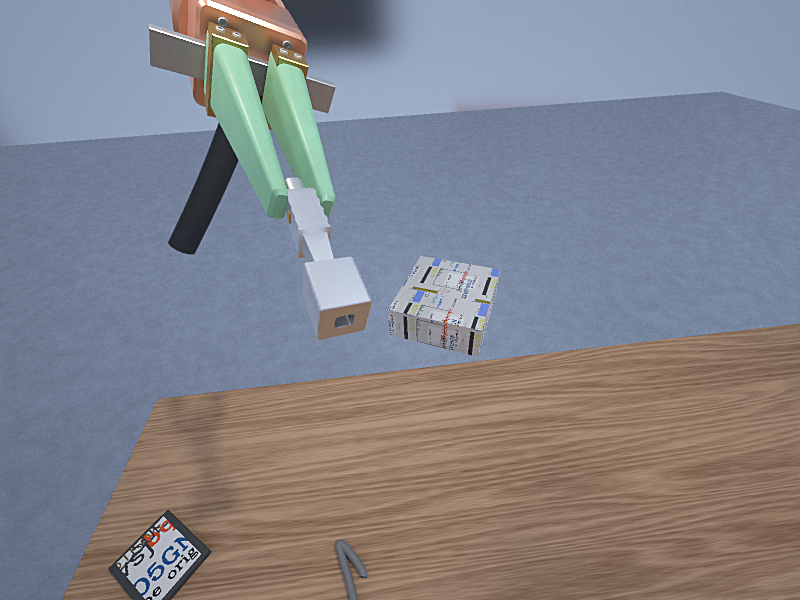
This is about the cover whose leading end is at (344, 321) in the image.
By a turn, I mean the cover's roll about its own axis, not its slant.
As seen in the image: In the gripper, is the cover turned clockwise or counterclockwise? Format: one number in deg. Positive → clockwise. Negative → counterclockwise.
-12.6
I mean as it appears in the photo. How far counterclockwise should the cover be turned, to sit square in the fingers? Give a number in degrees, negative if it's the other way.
-12.6
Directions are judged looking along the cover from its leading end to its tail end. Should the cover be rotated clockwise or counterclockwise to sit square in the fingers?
Clockwise
